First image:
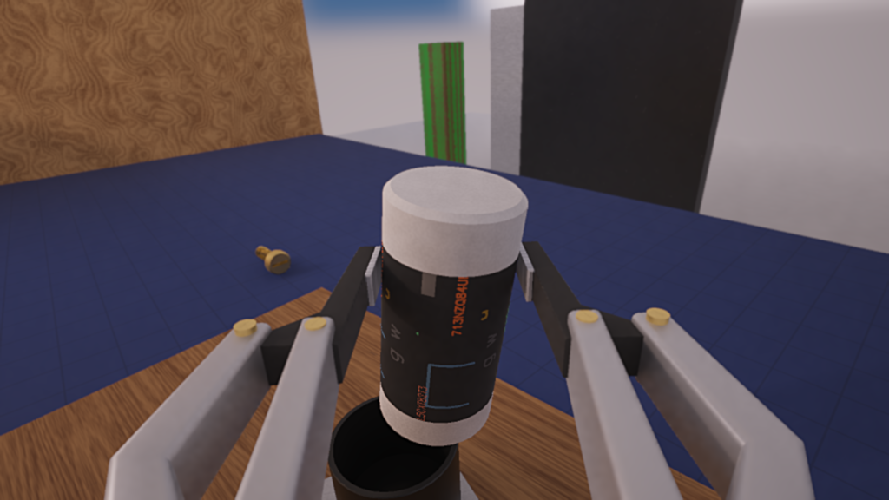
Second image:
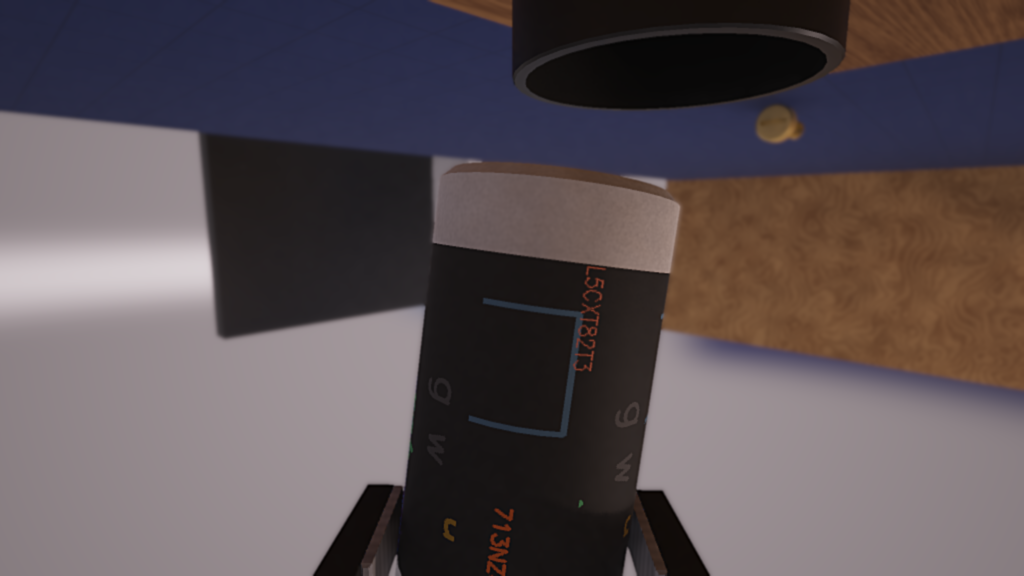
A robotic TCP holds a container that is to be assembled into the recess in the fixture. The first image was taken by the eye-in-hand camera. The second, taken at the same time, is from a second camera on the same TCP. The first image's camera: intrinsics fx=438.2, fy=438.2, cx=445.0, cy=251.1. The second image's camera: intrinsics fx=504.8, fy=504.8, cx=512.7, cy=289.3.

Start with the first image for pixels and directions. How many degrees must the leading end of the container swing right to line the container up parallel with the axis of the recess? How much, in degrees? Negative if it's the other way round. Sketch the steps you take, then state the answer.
Leading end at (435, 401)
50 mm back along its center line: (445, 297)
If it were straight, that would be at (427, 291)
The difference has a component of 16.7 px right
At about 2.9 px/mm, that's 16.7 / 2.9 = 5.8 mm
Its tail end leans asin(5.8 / 50) = 7° that way, so its leading end points left
=> 7

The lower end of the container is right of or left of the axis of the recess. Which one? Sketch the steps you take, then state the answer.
Leading end at (435, 401), recess at (393, 437)
Gap along the axis ≈ 17.6 mm
Pushed straight in, it lands at (437, 434)
Its miss has a component of 44.2 px right
Scale that way ≈ 2.45 px/mm
Offset = 44.2 / 2.45 = 18.0 mm
=> Right

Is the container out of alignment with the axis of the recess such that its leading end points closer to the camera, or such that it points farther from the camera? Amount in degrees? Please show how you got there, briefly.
If it were straight, the container would be seen about 47° from end-on
It's seen about 43° from end-on
Its tail end leans 47 - 43 = 4° closer to the camera, so its leading end points farther from the camera
=> 4° farther

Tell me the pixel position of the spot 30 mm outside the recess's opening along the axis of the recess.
(386, 380)

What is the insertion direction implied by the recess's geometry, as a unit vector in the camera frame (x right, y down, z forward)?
[0.04, 0.91, 0.42]

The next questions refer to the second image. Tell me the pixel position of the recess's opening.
(664, 81)

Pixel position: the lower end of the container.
(559, 184)

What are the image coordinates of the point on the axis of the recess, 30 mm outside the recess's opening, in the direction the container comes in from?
(656, 252)

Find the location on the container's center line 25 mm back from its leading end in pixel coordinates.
(541, 318)

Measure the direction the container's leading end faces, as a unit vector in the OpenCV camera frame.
[0.13, -0.99, -0.09]

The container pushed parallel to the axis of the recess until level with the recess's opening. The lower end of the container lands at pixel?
(560, 83)

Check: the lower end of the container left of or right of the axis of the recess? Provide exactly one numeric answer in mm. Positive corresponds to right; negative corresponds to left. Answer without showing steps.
-18.0

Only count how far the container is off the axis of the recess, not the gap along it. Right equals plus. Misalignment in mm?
-18.0 mm

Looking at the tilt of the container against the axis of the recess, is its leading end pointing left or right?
Right

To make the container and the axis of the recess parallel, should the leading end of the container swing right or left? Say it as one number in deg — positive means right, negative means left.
-6
